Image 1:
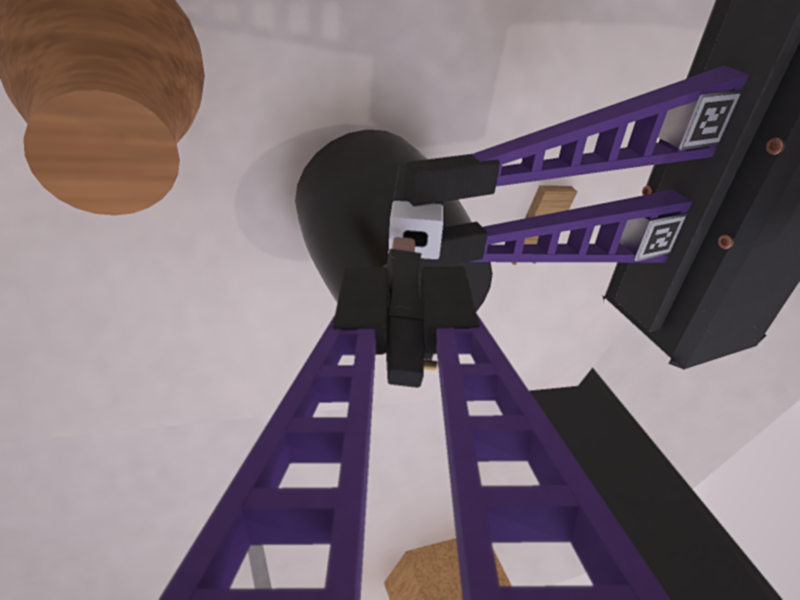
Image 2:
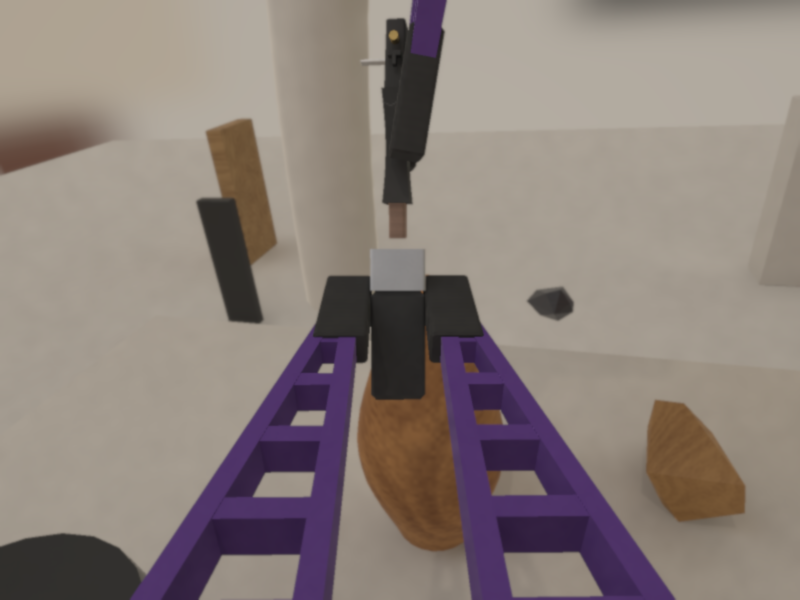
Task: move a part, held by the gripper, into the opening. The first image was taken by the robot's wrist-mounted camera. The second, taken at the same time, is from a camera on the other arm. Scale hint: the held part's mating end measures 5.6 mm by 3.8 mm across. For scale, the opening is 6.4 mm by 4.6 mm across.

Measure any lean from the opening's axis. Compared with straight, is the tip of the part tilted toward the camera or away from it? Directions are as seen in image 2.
The tip is tilted 4.0° away from the camera.
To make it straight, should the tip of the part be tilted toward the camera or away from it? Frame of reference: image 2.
The tip should be tilted 4.0° toward the camera.
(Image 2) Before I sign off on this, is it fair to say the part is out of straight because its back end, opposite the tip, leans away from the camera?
No
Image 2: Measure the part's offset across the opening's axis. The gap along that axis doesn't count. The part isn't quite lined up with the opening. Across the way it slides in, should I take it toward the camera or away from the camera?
toward
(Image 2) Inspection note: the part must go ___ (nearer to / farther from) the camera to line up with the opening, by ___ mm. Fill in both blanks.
Nearer to, 3.0 mm
